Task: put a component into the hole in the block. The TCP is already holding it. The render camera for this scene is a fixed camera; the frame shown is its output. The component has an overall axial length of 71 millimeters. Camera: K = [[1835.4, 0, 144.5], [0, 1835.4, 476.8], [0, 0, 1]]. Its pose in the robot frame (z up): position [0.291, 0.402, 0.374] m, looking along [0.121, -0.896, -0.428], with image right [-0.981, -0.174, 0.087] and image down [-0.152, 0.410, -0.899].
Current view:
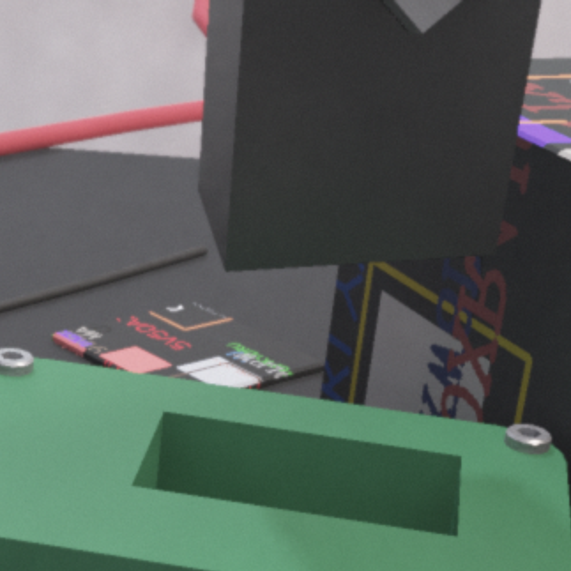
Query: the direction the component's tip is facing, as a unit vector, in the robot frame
[-0.01, -0.26, -0.96]

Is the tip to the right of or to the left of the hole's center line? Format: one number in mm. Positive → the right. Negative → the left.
1.0

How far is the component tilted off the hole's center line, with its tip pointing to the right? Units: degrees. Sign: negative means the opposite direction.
1

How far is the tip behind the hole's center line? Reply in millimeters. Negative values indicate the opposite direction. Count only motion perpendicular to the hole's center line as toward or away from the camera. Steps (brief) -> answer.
Tip at (343, 223), hole at (302, 470)
Gap along the axis ≈ 30.7 mm
Pushed straight in, it lands at (315, 428)
Its miss has a component of 43.4 px away from the viewer
Scale that way ≈ 2.89 px/mm
Offset = 43.4 / 2.89 = 15.0 mm
So: 15.0

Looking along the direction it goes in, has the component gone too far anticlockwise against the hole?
Yes

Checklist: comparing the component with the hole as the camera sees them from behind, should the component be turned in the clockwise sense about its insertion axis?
Yes

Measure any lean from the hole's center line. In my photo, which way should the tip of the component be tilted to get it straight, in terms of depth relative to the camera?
Toward the camera

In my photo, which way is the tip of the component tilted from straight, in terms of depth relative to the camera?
Away from the camera

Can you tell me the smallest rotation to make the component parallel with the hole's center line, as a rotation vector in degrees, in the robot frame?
[15, -1, 0]

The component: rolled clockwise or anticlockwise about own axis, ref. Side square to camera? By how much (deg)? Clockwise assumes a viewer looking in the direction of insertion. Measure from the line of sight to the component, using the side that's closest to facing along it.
17 degrees anticlockwise

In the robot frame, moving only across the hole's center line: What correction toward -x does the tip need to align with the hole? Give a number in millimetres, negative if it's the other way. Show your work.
Move to the right ≈ -1.0 mm, along [-1.00, -0.04, 0.00]
Move away from the viewer ≈ -15.0 mm, along [0.04, -1.00, 0.00]
x: -1.0 × -1.0 + -15.0 × 0.04 = 0.4 mm
So: -0.4

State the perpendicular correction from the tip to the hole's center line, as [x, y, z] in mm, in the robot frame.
[0.4, 15.0, 0.0]

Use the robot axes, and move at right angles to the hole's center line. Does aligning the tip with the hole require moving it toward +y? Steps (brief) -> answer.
Move to the right ≈ -1.0 mm, along [-1.00, -0.04, 0.00]
Move away from the viewer ≈ -15.0 mm, along [0.04, -1.00, 0.00]
y: -1.0 × -0.04 + -15.0 × -1.0 = 15.0 mm
So: yes

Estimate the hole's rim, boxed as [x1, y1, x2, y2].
[131, 411, 461, 536]

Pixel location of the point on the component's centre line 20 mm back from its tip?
(359, 92)

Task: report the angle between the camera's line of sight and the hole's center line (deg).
65

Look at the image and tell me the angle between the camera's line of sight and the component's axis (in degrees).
58
